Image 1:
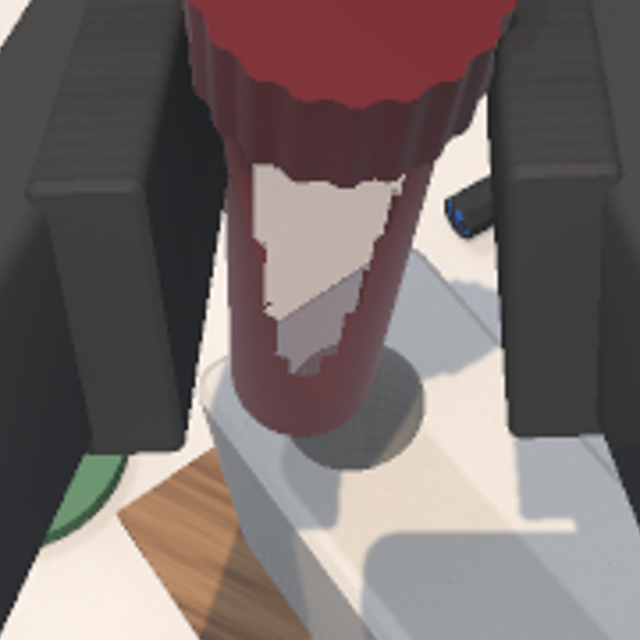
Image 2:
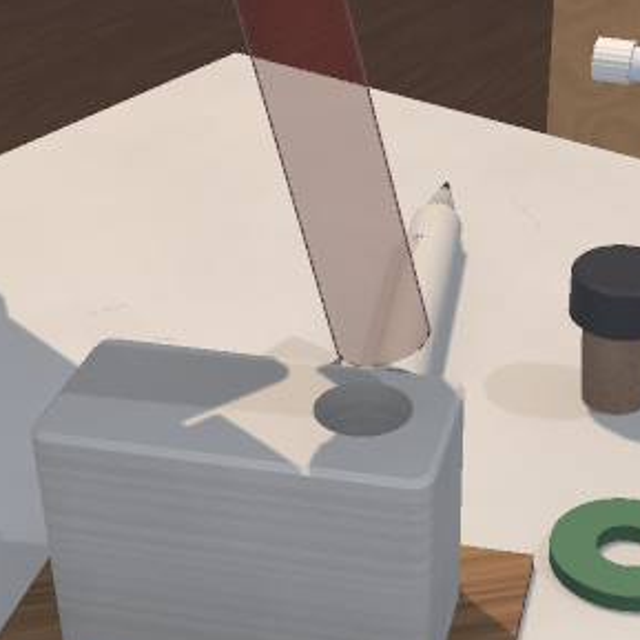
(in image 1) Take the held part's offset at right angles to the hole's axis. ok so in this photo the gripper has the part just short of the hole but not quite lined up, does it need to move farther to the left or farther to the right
farther to the right
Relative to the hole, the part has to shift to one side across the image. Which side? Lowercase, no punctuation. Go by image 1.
right
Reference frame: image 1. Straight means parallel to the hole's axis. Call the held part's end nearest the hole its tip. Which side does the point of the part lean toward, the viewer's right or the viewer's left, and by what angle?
The viewer's left, 5°
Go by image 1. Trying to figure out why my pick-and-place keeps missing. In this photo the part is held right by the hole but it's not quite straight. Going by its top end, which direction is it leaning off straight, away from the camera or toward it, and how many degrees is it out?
Toward the camera, 14°
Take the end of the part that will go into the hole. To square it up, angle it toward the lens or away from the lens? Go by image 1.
Toward the lens
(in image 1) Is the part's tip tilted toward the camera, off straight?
No.
